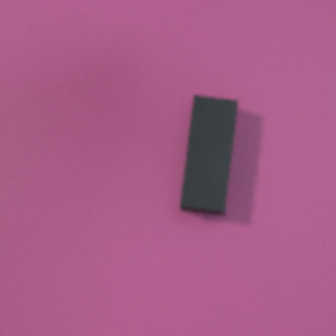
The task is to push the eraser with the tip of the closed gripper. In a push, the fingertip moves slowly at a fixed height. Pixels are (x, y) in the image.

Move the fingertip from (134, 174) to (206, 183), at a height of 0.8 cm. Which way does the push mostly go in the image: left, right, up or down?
right

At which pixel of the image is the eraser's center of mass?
(209, 156)

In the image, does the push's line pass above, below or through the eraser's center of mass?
Below it

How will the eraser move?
It slides, and turns counterclockwise by about 35° (seen from above).
